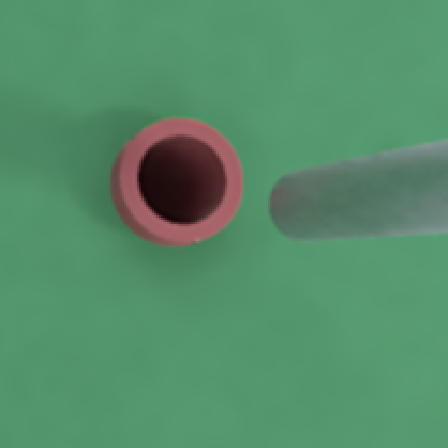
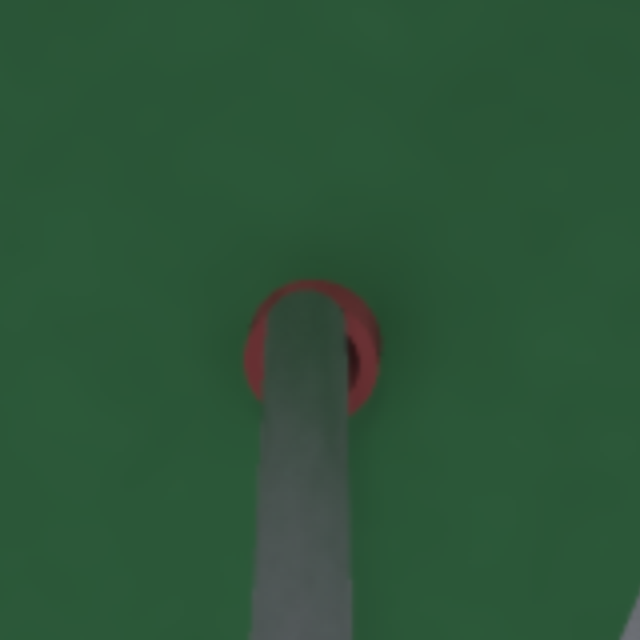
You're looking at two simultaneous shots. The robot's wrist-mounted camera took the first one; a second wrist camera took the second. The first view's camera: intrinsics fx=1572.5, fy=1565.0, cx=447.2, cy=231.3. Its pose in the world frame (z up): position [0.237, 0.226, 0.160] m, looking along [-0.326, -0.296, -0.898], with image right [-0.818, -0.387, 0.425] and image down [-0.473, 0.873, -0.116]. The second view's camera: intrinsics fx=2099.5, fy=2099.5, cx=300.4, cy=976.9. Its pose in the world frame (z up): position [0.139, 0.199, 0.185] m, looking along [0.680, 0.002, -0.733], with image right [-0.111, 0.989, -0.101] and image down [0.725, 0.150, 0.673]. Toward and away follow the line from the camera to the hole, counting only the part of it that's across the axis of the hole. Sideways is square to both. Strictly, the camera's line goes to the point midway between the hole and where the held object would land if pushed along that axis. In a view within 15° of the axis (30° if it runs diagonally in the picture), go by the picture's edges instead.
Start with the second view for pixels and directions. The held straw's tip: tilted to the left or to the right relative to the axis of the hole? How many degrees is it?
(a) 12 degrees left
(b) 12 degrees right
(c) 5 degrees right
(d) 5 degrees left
d
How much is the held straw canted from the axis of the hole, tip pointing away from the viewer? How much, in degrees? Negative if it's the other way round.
2
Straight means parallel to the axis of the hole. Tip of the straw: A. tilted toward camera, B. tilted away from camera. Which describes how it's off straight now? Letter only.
B
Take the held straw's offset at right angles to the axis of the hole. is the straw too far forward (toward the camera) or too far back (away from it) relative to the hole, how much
too far forward, 7.6 mm
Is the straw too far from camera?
No
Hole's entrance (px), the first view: [182, 179]
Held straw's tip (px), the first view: [303, 205]
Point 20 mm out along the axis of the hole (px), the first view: [259, 139]
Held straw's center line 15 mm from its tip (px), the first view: [372, 196]
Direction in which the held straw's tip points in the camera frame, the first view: [-0.40, 0.03, 0.91]
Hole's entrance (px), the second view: [310, 364]
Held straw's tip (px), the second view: [306, 328]
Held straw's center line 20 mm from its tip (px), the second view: [304, 465]
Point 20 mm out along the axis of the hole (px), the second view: [283, 494]
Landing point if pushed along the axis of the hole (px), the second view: [319, 268]
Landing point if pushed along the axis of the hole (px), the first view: [263, 220]
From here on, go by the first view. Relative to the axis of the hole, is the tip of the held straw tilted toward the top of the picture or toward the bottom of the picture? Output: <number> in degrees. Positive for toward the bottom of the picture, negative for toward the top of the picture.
-4
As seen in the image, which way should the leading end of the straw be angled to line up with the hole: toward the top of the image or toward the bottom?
bottom
